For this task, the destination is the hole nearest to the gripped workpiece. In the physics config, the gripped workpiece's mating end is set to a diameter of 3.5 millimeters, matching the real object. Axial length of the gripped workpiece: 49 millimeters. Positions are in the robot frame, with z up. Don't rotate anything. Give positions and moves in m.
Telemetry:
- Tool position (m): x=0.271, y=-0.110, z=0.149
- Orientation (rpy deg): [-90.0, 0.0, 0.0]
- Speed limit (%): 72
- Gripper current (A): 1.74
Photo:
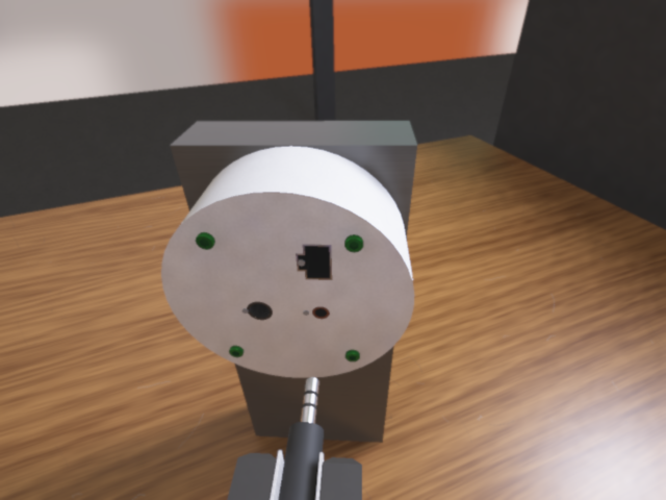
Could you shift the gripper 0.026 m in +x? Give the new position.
x=0.297, y=-0.110, z=0.149
